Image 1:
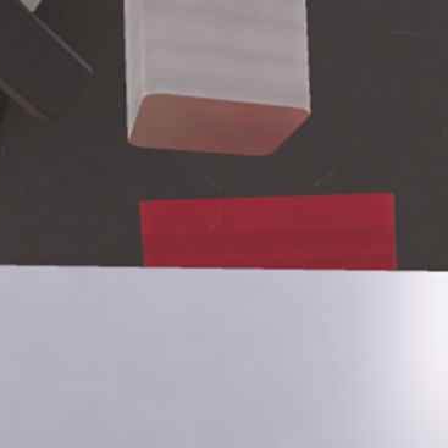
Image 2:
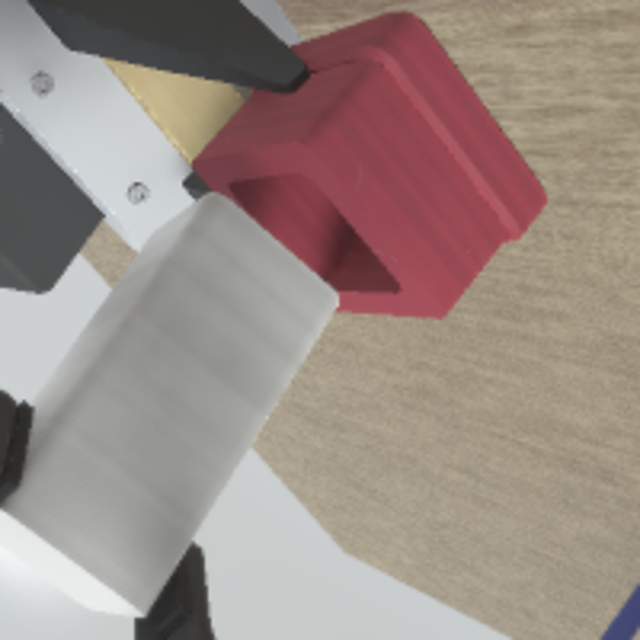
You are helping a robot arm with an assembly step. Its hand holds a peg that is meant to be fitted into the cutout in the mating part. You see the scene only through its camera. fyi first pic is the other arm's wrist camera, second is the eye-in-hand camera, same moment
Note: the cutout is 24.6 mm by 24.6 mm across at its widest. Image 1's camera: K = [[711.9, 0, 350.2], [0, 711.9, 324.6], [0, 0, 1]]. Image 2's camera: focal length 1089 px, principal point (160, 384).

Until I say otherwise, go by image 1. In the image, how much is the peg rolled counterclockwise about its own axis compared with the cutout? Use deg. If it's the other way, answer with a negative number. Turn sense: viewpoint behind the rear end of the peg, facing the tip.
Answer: 10

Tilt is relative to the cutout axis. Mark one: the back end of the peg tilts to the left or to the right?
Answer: right

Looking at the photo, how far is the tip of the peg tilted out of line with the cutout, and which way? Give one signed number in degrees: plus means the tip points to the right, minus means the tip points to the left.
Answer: -2°

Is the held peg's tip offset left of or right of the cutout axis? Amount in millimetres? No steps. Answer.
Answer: 6.1 mm left

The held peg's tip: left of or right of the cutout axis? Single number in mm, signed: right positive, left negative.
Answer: -6.1

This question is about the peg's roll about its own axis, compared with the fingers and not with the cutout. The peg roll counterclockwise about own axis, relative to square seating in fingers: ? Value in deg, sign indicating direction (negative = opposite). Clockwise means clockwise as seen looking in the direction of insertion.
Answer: 5

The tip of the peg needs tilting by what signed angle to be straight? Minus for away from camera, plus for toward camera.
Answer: -10°
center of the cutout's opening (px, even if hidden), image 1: (259, 204)
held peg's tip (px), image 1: (215, 128)
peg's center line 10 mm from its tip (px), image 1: (213, 66)
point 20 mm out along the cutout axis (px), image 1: (251, 74)
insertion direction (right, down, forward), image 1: [0.05, 0.99, 0.12]
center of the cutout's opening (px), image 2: (311, 236)
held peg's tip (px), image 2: (242, 266)
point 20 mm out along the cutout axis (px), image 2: (230, 333)
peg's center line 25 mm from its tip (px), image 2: (152, 401)
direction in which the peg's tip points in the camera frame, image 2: [0.52, -0.78, 0.34]
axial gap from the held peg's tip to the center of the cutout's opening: 12.1 mm
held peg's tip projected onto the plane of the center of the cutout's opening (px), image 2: (292, 207)
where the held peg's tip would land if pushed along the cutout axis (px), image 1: (220, 206)
